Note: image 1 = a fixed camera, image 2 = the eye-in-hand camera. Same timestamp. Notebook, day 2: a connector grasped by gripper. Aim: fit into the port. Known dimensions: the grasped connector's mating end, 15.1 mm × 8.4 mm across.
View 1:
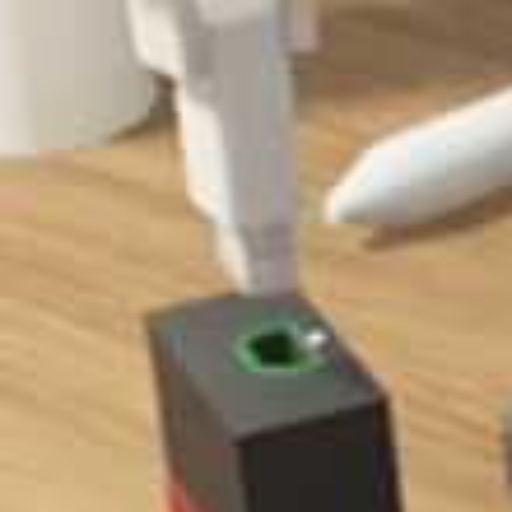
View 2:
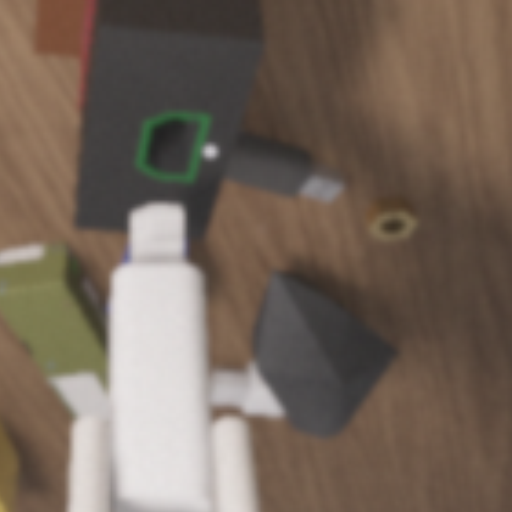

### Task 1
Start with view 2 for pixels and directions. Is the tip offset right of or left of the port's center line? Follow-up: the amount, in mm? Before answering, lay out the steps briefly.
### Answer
Tip at [155, 231], port at [171, 147]
Gap along the axis ≈ 16.3 mm
Pushed straight in, it lands at [154, 162]
Its miss has a component of 16.9 px left
Scale that way ≈ 5.41 px/mm
Offset = 16.9 / 5.41 = 3.1 mm
Answer: left, 3.1 mm
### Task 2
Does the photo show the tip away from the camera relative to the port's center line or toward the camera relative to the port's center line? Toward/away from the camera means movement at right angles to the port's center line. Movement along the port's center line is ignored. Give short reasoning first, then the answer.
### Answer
View 2: tip at [155, 231], port at [171, 147]
View 1: tip at [259, 278], port at [276, 349]
Let g be the gap along the axis, d the offset away from view 2's camera, and s the offset to the right in view 2
s ≈ -3.1 mm
In view 2 it looks 14.8 mm out along the axis: 0.74 g + 0.67 d + 0.01 s = 14.8
In view 1 it looks 12.4 mm out along the axis: 0.9 g - 0.4 d + 0.18 s = 12.4
Solving: g = 16.3 mm, d = 4.2 mm
Answer: away
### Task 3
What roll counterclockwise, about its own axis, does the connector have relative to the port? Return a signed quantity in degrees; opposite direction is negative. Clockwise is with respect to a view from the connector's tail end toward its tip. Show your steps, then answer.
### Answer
Across its tip, its midline runs from [131, 231] to [179, 232]
Matched to the port, that would run from [131, 229] to [179, 233]
So it's rolled about 6° counterclockwise
Answer: 6
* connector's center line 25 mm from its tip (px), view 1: [241, 144]
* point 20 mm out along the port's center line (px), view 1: [262, 245]
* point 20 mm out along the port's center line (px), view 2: [173, 234]
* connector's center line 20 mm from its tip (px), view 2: [157, 330]
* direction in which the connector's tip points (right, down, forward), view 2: [0.02, -0.73, 0.68]
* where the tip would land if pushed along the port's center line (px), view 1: [270, 363]
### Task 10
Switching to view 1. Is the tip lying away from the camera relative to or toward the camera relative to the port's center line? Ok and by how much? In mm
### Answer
toward, 5.0 mm
